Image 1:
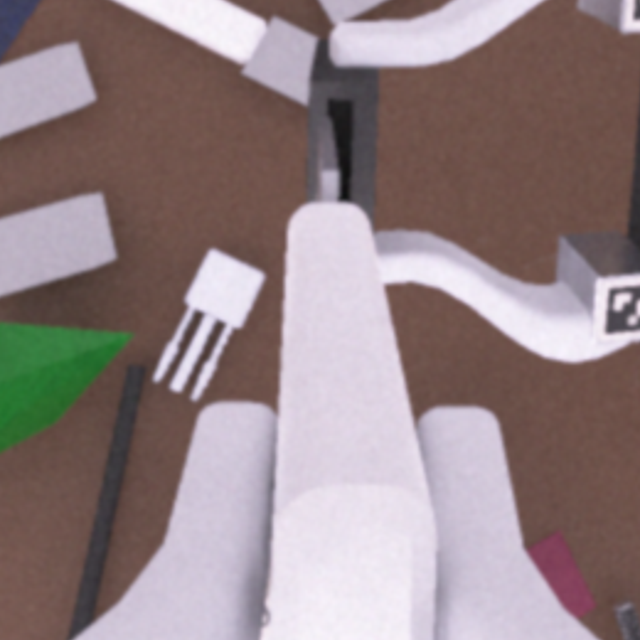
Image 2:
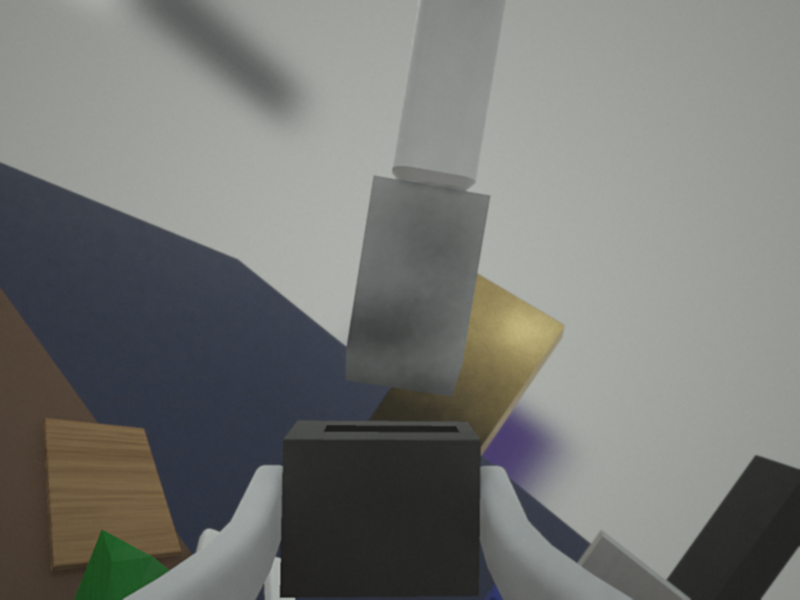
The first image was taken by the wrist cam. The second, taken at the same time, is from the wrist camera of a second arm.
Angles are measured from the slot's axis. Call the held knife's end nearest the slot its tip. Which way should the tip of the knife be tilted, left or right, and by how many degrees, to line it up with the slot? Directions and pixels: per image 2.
Right, 8.2 degrees
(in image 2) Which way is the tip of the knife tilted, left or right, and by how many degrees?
Left, 8.2 degrees
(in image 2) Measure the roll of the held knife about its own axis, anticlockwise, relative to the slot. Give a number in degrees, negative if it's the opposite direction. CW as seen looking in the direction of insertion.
0.0
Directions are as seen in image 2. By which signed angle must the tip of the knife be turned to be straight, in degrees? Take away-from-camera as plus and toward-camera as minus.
-3.2°
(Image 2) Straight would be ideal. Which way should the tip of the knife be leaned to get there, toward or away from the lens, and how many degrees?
Toward the lens, 3.2°
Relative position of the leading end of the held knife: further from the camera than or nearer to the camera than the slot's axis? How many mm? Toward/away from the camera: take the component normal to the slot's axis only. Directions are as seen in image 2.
3 mm further
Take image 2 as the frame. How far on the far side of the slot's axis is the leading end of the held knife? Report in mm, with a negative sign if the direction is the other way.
3
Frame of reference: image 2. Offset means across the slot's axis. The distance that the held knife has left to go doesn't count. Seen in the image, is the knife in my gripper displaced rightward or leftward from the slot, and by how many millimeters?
Rightward, 1 mm
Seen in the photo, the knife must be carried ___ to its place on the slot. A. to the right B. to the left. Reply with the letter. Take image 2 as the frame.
B
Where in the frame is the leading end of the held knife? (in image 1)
(322, 181)
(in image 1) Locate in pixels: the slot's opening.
(338, 171)
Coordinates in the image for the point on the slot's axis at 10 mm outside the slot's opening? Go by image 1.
(336, 191)
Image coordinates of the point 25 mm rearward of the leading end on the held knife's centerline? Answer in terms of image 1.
(324, 218)
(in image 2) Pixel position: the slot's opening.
(391, 428)
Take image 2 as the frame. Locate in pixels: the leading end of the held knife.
(398, 387)
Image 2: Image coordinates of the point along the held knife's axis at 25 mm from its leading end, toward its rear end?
(415, 285)
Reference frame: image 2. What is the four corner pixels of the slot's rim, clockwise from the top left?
(326, 425), (456, 425), (460, 432), (323, 431)
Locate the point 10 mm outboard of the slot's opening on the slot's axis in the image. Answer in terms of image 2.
(392, 385)
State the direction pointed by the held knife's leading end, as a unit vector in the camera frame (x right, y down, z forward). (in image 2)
[-0.16, 0.99, 0.04]
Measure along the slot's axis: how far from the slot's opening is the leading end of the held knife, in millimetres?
9 mm
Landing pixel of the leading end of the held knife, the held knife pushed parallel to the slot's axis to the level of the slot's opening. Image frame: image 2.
(398, 425)
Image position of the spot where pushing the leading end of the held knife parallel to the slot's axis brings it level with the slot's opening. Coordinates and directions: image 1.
(324, 164)
